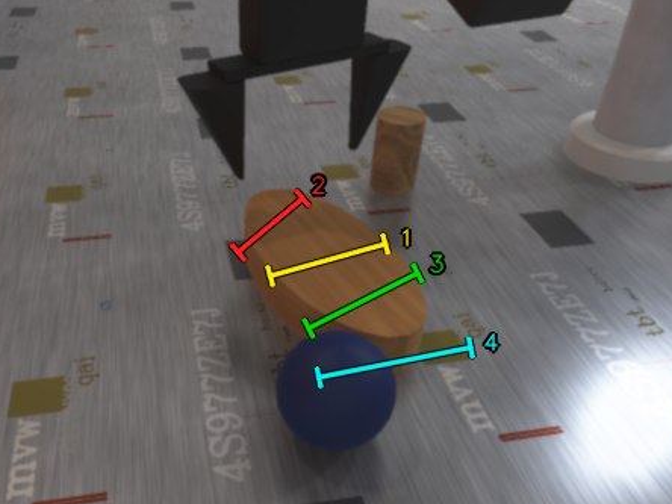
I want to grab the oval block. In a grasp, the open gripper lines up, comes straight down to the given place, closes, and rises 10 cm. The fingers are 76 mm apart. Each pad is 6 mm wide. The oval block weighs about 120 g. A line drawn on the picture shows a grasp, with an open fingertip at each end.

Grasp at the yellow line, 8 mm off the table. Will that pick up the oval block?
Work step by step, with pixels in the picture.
Open fingertips: [270, 275] and [385, 243]
Way in: a finger hits the oval block at [268, 248].
Answer: No.
